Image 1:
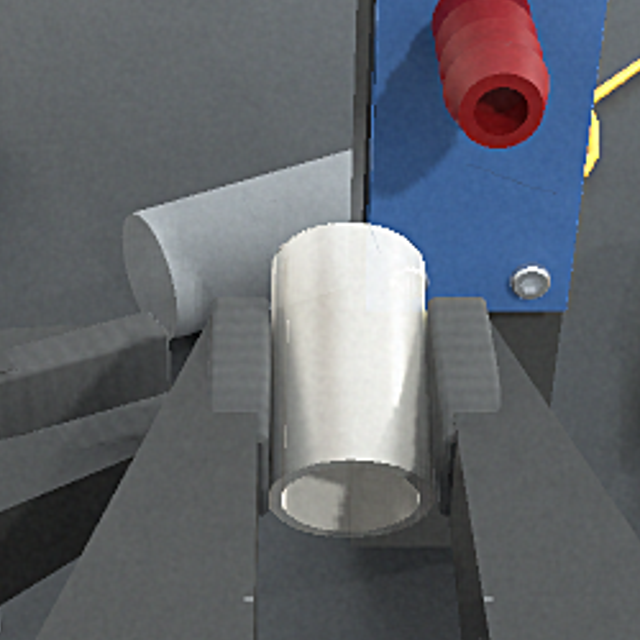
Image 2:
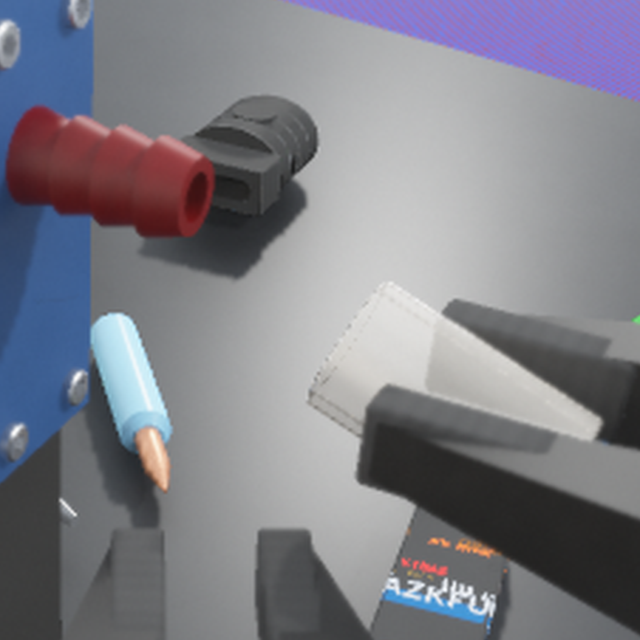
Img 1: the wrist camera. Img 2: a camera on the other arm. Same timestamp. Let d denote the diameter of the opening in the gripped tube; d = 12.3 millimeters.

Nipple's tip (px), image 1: (501, 111)
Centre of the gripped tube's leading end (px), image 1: (347, 267)
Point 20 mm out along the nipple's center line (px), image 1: (523, 209)
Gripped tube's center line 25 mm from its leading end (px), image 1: (350, 494)
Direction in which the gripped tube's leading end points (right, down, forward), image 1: [0.01, -0.84, 0.54]
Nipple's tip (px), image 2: (196, 197)
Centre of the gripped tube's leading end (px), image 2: (346, 342)
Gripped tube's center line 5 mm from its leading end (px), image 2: (386, 368)
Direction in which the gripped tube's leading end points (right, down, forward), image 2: [-0.81, -0.57, 0.12]
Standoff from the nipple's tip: 26.1 mm
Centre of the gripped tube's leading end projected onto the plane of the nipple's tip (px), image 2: (122, 279)
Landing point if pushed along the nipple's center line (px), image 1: (339, 134)
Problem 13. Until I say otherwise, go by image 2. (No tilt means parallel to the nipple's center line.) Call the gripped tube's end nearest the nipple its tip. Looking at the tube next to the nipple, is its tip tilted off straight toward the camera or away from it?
Its tip is tilted off toward the camera.
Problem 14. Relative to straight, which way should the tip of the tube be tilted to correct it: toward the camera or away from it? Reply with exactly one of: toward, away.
away
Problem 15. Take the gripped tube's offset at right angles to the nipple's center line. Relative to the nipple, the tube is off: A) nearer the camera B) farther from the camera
A
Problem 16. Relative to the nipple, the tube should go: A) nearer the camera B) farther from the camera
B
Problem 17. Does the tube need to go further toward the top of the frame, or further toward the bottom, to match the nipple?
Further toward the top
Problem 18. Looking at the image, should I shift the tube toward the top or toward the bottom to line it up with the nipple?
Shift it toward the top of the image.
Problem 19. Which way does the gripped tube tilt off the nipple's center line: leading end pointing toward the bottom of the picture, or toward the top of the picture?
Up
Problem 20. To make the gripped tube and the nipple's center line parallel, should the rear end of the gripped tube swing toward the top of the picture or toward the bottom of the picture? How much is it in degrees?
Up, 18°
